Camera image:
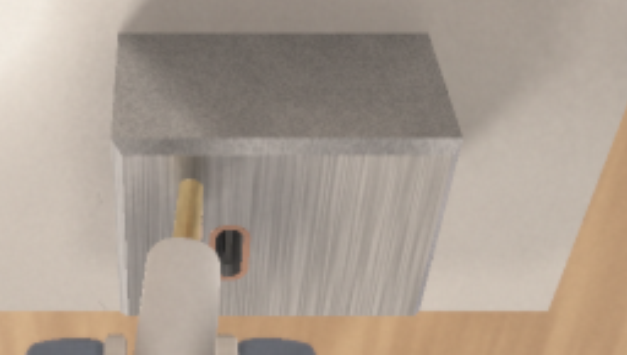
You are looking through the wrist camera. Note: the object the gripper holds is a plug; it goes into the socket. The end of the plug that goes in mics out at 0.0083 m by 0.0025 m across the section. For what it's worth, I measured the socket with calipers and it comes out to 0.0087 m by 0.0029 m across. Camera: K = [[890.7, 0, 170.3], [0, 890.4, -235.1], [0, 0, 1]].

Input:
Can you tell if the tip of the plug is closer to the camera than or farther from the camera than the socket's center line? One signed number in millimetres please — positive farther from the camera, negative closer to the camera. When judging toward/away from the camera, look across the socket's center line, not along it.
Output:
-10.9

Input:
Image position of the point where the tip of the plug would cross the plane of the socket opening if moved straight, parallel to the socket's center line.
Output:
(190, 191)

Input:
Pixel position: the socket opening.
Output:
(228, 253)

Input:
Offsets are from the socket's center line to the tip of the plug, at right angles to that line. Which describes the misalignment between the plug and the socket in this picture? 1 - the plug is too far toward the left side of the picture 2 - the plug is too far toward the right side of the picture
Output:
1

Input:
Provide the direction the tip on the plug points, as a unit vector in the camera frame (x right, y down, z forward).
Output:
[0.11, -0.48, 0.87]

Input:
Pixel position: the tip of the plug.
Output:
(190, 203)

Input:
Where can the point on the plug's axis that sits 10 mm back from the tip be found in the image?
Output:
(180, 303)

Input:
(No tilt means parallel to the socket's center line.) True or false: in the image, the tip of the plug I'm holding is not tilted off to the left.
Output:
True
